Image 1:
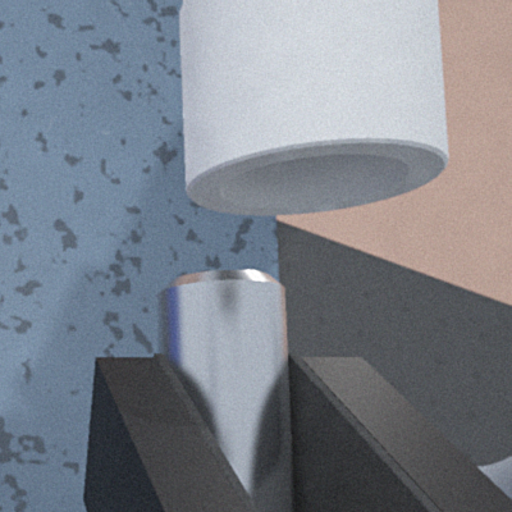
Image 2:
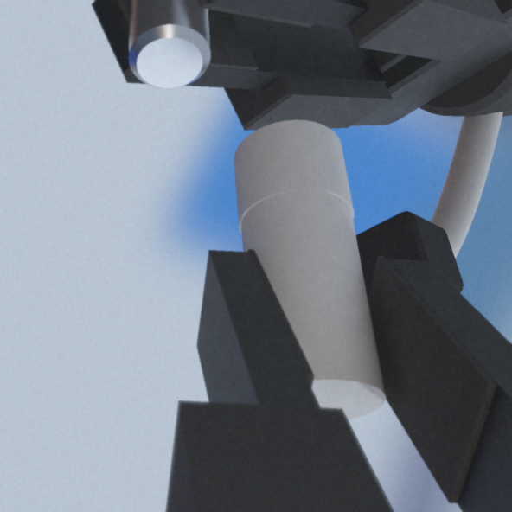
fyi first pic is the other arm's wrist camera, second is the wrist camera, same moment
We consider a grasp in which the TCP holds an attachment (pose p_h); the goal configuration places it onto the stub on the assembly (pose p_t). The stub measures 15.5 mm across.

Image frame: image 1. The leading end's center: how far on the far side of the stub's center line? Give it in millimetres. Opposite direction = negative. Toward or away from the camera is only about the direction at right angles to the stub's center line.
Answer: -34
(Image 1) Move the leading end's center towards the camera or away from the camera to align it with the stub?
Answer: away
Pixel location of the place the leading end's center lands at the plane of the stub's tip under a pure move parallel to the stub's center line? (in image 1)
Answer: (312, 195)
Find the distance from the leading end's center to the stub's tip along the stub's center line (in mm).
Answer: 1
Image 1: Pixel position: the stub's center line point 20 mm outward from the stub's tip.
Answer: (212, 129)
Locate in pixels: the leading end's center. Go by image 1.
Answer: (311, 183)
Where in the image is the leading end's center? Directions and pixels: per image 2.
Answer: (286, 155)
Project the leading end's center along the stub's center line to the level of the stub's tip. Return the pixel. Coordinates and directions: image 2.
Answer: (286, 151)
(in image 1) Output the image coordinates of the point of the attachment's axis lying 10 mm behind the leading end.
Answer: (306, 79)
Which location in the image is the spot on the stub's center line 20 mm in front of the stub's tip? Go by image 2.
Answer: (170, 143)
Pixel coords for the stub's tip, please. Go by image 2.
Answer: (169, 63)
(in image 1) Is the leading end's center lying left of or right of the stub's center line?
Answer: right
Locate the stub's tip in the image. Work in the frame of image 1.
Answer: (218, 281)
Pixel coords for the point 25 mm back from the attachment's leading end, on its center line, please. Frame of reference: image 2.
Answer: (299, 253)
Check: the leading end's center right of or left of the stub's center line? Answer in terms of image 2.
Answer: right
